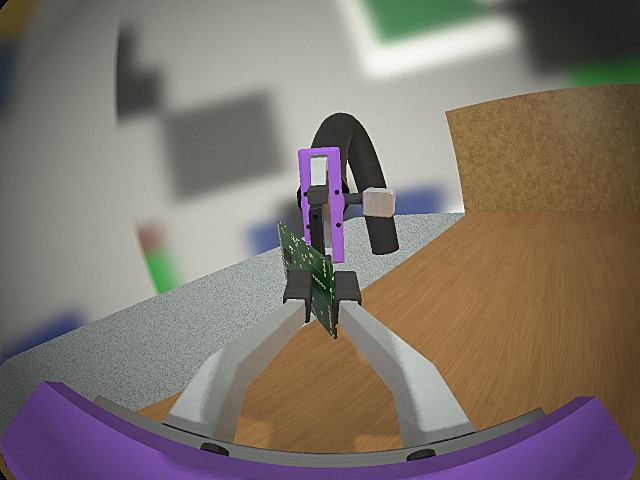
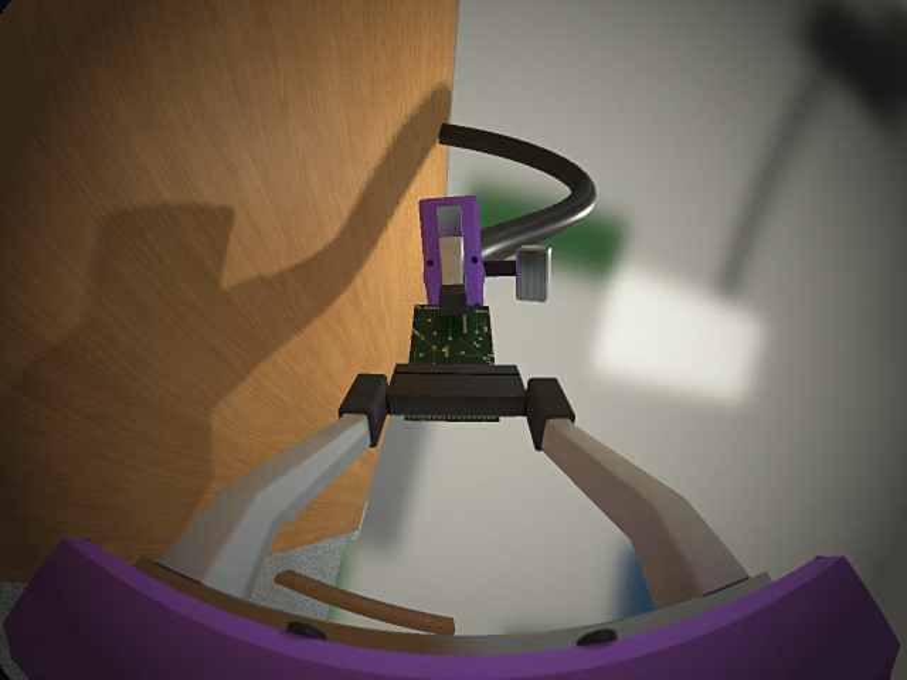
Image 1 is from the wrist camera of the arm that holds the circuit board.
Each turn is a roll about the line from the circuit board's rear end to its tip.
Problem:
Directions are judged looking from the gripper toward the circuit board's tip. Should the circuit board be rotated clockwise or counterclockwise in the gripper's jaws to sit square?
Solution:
clockwise
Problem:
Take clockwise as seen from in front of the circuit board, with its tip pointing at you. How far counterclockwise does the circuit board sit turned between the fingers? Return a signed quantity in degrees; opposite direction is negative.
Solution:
-7
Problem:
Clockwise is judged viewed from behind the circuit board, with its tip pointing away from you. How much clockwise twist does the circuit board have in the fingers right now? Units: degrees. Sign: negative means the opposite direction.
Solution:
-7
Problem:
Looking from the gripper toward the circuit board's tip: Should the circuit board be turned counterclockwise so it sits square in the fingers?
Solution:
no
